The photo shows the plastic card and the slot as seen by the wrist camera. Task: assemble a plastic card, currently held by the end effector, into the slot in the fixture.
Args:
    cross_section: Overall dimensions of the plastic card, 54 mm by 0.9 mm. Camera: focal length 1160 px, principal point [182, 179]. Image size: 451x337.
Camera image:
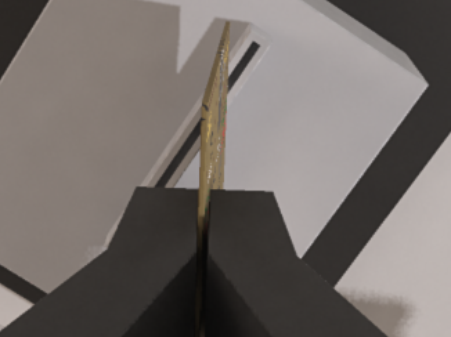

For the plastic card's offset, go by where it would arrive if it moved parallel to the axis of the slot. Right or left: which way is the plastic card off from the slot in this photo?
It's off to the right.
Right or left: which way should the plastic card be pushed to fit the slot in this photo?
It should be pushed to the left.
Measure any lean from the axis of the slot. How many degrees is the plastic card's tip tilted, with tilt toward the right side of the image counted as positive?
2°
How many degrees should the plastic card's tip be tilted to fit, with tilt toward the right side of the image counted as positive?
-2°
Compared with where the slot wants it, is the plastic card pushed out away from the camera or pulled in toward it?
Pulled in
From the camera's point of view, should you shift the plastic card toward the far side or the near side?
The far side
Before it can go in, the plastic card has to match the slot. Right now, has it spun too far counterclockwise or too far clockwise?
counterclockwise
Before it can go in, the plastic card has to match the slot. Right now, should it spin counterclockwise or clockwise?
clockwise
